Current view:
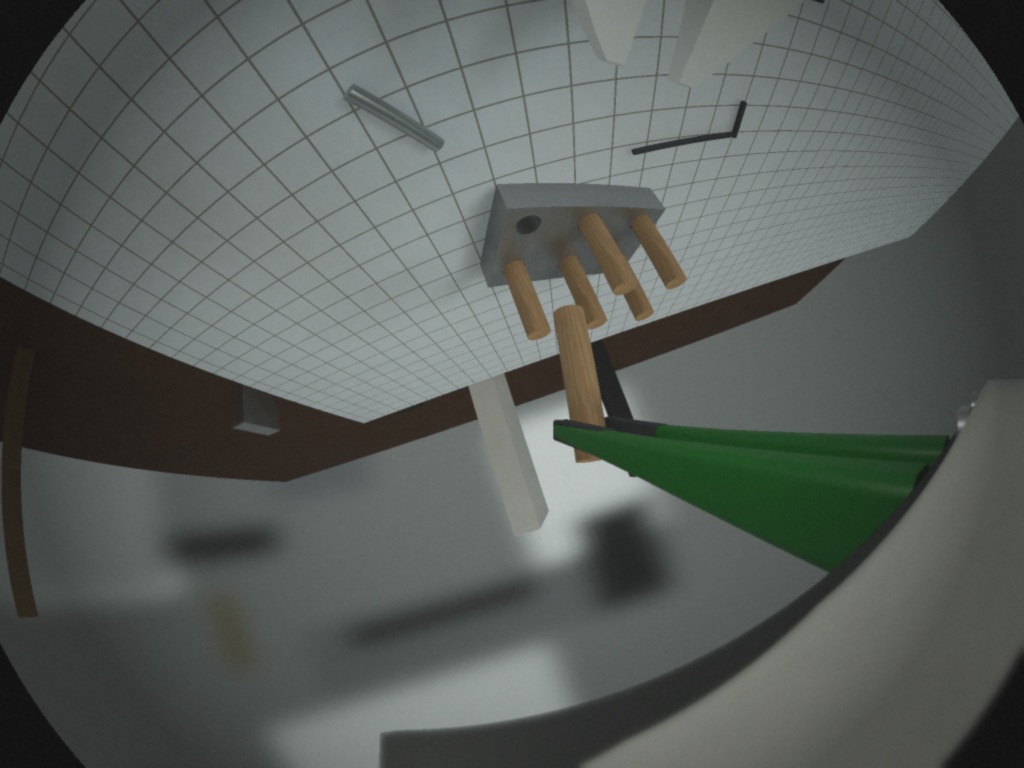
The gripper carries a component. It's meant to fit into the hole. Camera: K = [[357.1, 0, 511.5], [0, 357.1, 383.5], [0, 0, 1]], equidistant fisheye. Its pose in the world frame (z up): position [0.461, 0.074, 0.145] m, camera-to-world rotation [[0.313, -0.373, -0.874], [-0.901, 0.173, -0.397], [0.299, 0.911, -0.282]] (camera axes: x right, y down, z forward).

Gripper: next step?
Swing the component's rear end 10.4° right and 5.8° away from the camera, pivoting on its tip. Shift the component 4 mm away from the camera. Then guide it straight in.

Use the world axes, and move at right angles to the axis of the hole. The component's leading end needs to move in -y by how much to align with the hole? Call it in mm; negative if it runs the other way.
2

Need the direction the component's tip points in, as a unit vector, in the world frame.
[0.03, -0.20, -0.98]

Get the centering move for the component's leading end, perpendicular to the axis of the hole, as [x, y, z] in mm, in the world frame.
[-3.3, -2.1, 0.0]

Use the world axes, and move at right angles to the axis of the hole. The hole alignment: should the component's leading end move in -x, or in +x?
-x

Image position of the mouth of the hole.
(528, 225)

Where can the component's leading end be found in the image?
(568, 312)

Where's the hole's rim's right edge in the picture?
(540, 219)

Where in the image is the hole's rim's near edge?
(524, 217)

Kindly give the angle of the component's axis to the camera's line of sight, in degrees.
60.7

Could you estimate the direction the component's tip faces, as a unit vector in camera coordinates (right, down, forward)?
[-0.10, -0.94, 0.33]

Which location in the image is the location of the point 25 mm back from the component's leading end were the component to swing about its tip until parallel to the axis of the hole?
(588, 362)

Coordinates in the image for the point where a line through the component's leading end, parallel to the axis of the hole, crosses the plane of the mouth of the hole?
(526, 220)

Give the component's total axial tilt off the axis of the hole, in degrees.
12.0
